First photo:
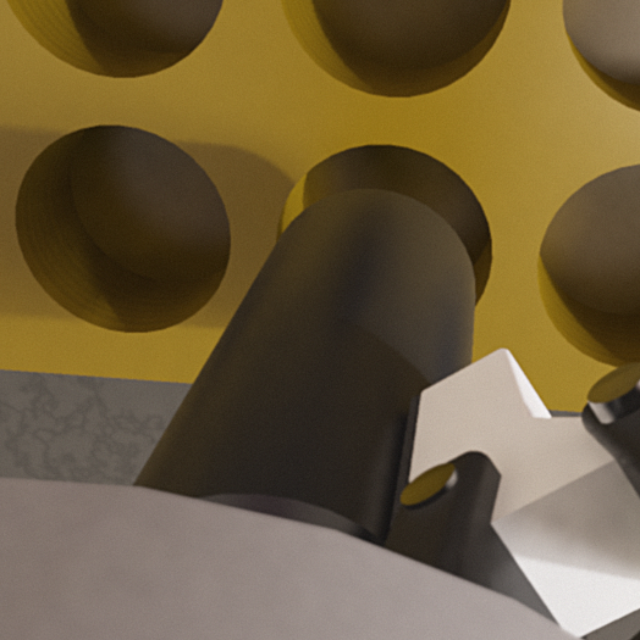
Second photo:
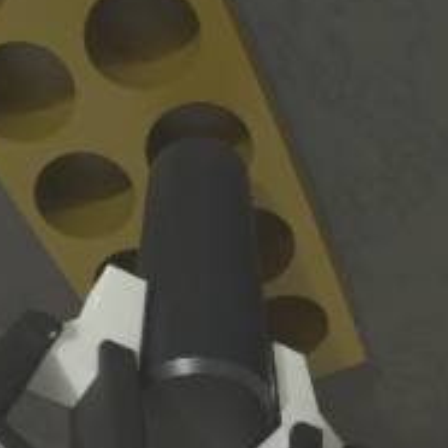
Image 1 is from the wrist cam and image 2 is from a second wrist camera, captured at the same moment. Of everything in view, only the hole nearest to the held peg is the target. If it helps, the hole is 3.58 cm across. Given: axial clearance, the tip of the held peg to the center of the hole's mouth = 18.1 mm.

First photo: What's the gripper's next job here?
It's lined up and straight, so slide it straight in.
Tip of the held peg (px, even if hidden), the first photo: [372, 286]
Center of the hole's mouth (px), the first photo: [384, 251]
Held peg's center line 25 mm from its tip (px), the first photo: [354, 347]
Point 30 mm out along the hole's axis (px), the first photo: [362, 315]
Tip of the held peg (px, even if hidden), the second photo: [199, 179]
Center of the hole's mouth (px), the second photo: [199, 151]
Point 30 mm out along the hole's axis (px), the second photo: [200, 199]
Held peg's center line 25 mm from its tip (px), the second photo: [199, 224]
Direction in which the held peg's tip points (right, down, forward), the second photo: [0.00, -0.63, 0.77]
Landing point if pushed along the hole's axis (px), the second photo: [198, 151]
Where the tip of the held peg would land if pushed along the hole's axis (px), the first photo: [384, 249]
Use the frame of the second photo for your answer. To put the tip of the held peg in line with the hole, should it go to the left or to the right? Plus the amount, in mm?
0 mm
